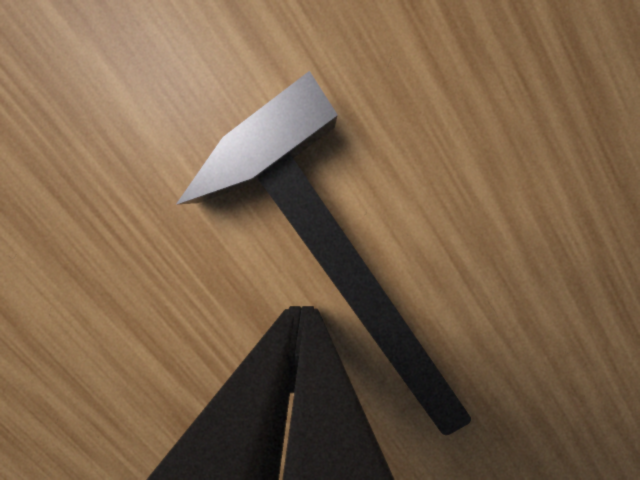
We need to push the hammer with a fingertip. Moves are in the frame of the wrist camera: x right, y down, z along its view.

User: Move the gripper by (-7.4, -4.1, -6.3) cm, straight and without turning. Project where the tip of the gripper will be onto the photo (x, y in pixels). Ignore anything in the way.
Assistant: (33, 247)

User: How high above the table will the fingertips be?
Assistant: 5.9 cm

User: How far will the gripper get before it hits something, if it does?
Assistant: All the way
